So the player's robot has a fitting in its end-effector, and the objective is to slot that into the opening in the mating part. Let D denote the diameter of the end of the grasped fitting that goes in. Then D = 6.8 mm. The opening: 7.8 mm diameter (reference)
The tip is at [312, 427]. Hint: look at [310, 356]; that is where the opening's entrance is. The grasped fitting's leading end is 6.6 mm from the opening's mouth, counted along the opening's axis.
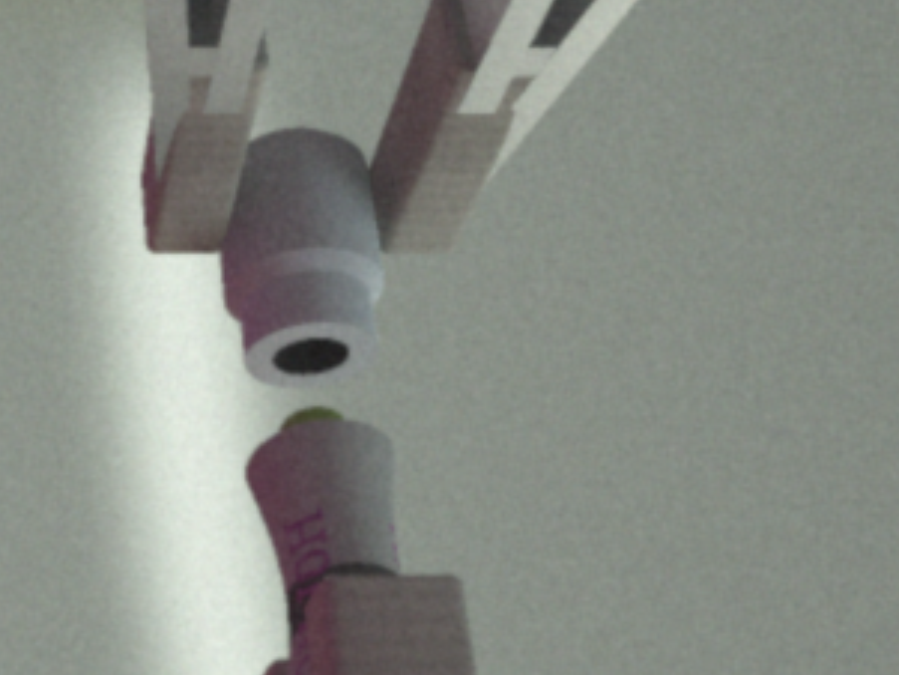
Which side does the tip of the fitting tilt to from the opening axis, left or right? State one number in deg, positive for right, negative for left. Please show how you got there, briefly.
Tip at [312, 427]
10 mm back along its center line: [327, 506]
If it were straight, that would be at [323, 517]
The difference has a component of 5.7 px right
At about 10.5 px/mm, that's 5.7 / 10.5 = 0.5 mm
Its tail end leans asin(0.5 / 10) = 3° that way, so its tip points left
=> -3

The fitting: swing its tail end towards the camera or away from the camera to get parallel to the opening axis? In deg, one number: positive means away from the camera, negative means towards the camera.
12

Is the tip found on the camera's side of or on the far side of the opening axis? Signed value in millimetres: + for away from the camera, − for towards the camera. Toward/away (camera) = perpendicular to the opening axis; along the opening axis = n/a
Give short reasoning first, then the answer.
Tip at [312, 427], opening at [310, 356]
Gap along the axis ≈ 6.6 mm
Pushed straight in, it lands at [305, 370]
Its miss has a component of 12.5 px away from the camera
Scale that way ≈ 4.69 px/mm
Offset = 12.5 / 4.69 = 2.7 mm
=> 2.7
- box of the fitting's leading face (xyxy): [278, 405, 346, 447]
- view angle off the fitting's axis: 52 deg
